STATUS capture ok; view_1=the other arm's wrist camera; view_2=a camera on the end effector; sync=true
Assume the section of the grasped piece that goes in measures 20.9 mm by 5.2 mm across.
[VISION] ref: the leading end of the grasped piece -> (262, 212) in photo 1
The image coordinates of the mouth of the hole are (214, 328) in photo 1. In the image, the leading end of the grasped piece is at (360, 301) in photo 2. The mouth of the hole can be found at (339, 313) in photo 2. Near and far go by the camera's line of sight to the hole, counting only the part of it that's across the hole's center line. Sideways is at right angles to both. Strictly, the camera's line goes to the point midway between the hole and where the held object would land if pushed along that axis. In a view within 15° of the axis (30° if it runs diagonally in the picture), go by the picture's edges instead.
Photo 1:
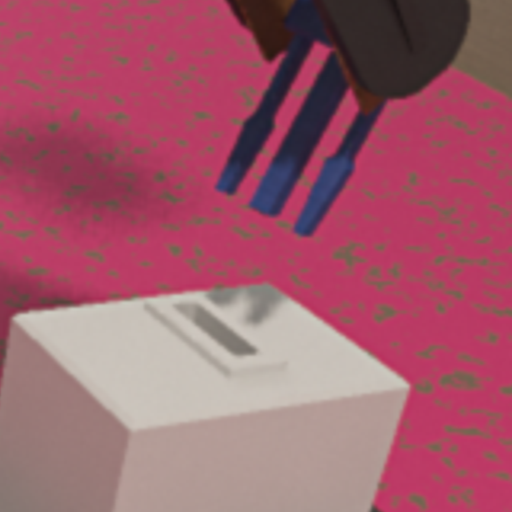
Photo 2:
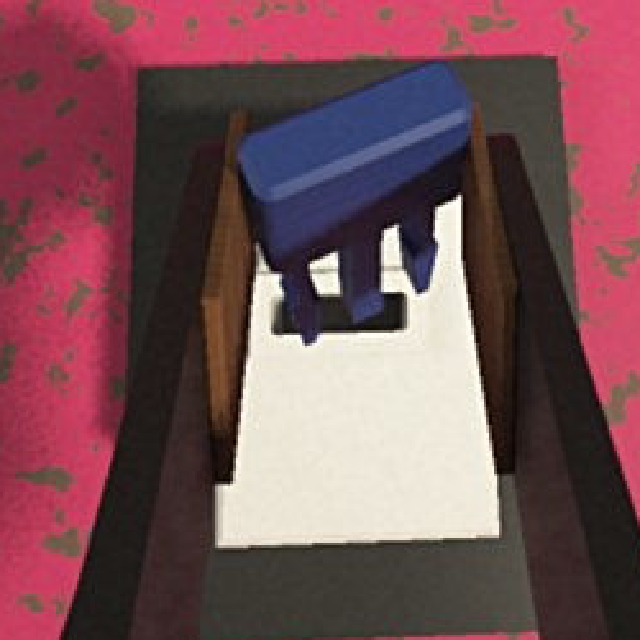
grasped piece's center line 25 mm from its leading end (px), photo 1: (332, 82)
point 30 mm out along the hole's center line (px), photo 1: (250, 180)
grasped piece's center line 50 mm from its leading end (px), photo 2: (356, 128)
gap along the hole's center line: 2.5 cm
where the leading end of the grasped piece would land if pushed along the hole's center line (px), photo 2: (360, 303)
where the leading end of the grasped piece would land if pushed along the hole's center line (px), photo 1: (231, 335)

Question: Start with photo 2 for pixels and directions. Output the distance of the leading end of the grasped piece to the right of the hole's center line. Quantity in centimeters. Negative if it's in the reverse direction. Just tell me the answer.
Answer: 0.3

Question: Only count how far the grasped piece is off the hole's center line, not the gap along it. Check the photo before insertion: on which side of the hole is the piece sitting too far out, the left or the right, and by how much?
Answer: The right, 3 mm

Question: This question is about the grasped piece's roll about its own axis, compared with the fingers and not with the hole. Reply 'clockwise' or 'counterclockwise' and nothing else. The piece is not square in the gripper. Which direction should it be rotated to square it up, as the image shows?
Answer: clockwise

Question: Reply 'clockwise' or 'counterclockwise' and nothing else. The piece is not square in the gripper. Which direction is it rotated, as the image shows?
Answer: counterclockwise

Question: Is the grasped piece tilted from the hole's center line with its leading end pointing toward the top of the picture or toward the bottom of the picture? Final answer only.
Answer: down

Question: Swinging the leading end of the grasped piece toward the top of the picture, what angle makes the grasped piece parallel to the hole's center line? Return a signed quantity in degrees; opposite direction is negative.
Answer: 19

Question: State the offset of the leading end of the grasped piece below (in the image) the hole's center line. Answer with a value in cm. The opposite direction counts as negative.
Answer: -0.1

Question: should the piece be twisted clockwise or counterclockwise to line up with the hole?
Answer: clockwise

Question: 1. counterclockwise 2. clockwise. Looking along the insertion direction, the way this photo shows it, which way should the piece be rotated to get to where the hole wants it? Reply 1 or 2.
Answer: 2
